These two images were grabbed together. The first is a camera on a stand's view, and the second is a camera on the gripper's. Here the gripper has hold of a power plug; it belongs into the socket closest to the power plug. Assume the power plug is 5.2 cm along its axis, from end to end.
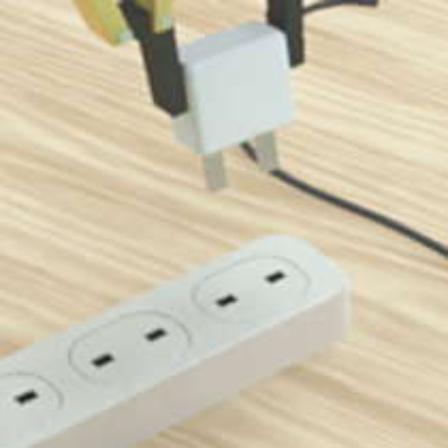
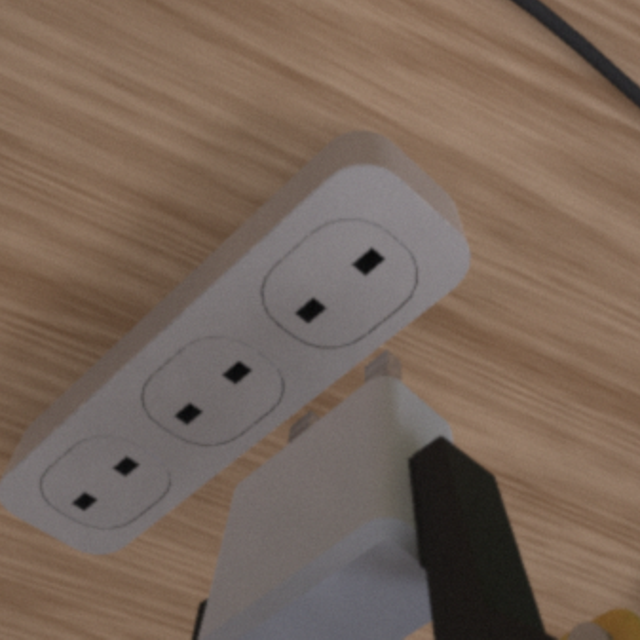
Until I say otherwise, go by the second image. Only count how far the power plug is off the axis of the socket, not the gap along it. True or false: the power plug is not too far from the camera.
True

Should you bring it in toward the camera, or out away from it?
Out away from it

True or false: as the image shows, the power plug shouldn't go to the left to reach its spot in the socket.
False

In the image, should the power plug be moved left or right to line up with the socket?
Left

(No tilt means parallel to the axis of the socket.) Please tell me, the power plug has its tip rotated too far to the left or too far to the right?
Too far to the right.

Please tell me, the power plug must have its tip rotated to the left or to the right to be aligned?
To the left.

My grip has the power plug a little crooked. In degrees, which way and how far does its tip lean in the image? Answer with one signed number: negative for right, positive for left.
-3°

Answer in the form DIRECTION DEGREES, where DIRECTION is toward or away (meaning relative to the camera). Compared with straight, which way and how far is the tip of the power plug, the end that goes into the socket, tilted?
away 5

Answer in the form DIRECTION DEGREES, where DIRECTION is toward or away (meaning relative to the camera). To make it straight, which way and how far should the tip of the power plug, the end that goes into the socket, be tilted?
toward 5
